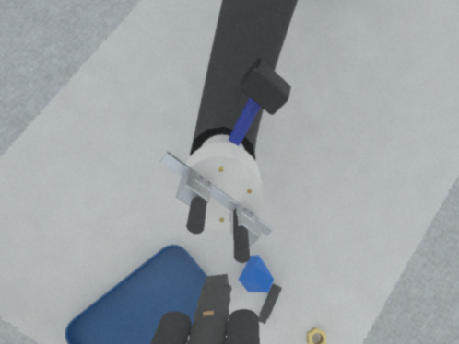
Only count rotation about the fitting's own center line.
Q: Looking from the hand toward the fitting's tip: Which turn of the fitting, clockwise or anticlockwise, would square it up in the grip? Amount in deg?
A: 6 degrees clockwise

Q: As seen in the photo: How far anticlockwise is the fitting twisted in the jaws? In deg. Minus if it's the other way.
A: 6
